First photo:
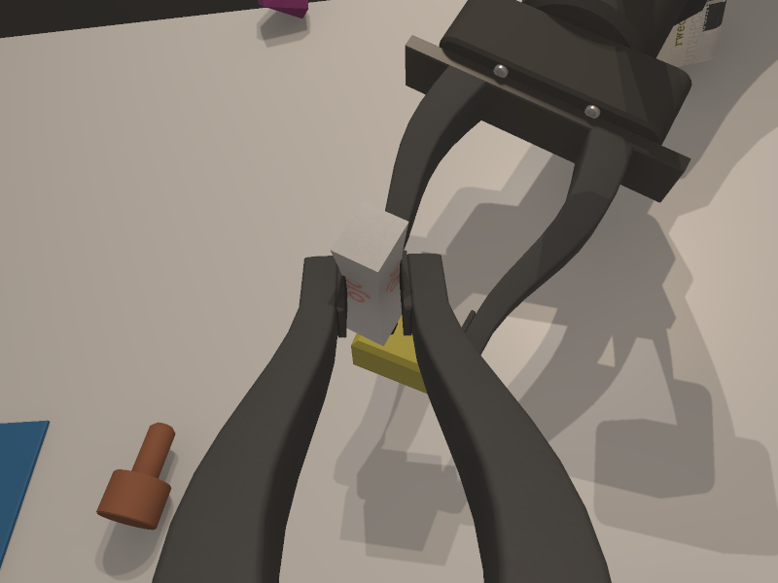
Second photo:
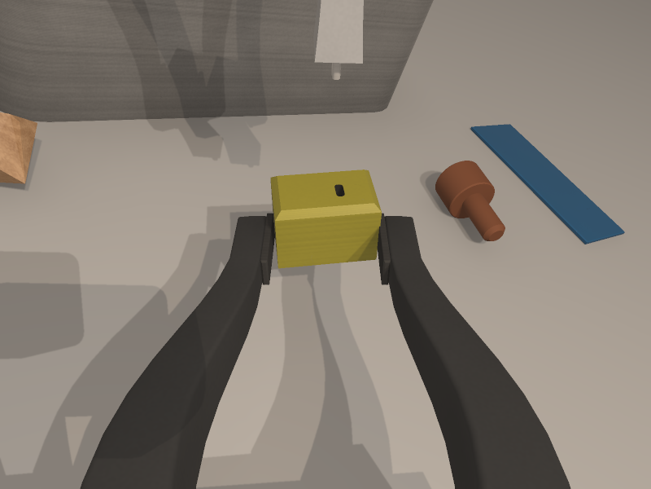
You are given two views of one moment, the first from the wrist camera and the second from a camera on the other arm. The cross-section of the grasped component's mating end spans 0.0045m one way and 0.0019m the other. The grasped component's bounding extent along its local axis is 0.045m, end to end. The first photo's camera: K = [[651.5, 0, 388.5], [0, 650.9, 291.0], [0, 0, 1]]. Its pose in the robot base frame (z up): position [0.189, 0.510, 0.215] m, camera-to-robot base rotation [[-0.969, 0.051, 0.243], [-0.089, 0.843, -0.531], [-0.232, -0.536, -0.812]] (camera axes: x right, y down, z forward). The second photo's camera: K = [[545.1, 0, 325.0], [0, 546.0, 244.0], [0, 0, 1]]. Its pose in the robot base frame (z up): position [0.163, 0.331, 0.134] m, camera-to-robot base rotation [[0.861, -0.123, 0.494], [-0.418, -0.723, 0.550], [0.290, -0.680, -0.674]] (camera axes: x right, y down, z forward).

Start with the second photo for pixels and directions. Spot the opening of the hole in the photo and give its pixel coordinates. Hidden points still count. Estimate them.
(339, 190)
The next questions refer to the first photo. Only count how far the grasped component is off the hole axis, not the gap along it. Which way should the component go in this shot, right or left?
It should go right.
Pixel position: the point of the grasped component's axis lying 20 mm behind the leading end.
(374, 291)
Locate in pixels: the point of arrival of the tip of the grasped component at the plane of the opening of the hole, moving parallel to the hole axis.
(378, 359)
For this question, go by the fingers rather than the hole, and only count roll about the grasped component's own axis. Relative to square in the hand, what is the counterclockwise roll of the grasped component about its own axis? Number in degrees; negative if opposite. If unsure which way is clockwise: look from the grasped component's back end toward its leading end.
-30.1
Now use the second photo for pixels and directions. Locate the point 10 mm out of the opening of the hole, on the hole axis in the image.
(341, 158)
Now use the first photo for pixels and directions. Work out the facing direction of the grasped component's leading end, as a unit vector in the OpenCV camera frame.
[0.02, 0.44, 0.90]
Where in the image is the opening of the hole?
(392, 327)
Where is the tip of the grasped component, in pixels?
(377, 325)
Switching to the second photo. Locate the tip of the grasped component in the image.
(335, 75)
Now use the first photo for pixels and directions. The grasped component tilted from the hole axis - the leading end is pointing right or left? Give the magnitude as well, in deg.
1.7° right
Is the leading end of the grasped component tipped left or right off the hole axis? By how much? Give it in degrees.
1.7° right
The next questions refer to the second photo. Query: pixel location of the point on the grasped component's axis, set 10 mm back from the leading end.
(338, 33)
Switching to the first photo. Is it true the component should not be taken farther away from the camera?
No
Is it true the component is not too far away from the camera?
Yes
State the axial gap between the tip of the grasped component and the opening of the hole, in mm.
25.8
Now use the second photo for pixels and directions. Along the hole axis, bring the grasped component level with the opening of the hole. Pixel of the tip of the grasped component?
(333, 164)
